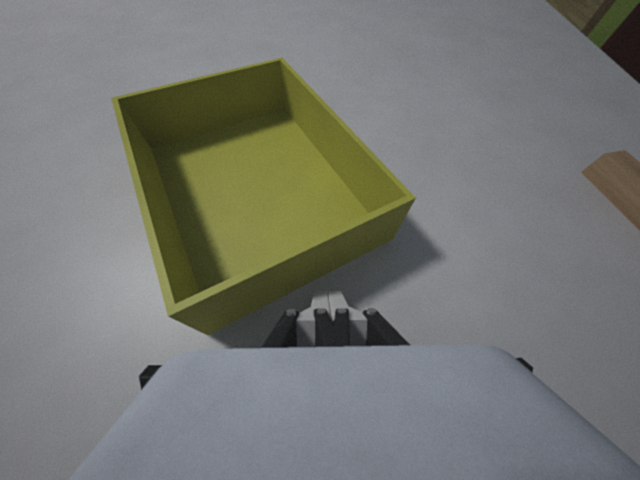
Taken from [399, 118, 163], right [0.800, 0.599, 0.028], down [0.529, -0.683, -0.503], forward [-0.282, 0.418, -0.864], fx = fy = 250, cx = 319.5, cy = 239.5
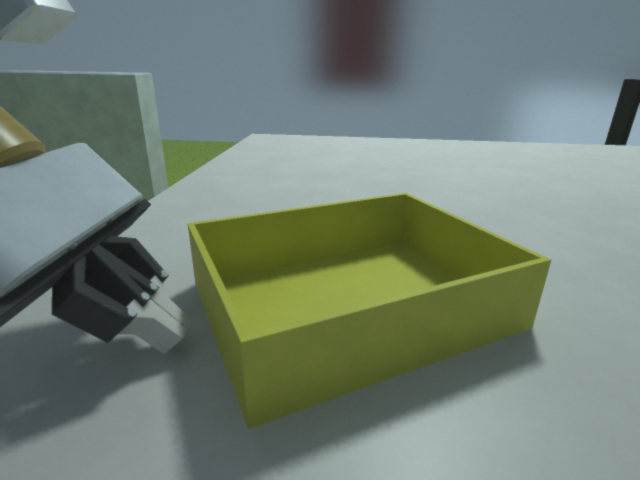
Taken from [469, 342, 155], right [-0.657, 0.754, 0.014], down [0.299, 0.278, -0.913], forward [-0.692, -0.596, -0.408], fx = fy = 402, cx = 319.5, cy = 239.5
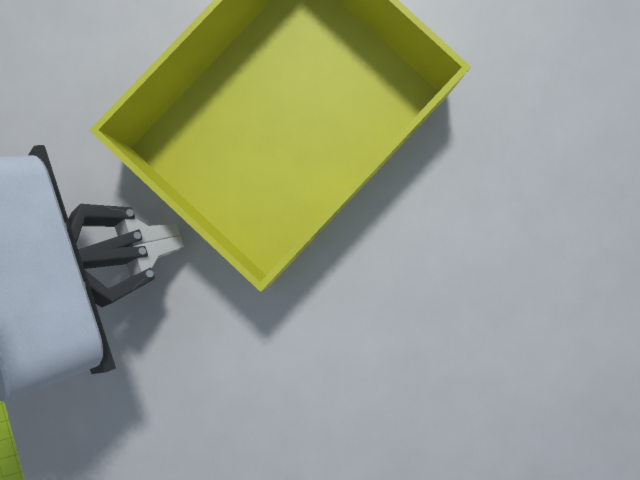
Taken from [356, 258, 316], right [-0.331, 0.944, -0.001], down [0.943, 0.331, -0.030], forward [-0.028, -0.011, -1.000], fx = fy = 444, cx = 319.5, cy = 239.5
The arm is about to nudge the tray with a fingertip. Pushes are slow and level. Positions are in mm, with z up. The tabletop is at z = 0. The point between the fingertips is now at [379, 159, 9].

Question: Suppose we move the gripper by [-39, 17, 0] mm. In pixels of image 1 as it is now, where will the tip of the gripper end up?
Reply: [296, 250]

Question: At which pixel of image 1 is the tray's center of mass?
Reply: [254, 176]

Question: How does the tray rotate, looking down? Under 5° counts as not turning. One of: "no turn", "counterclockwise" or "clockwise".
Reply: no turn
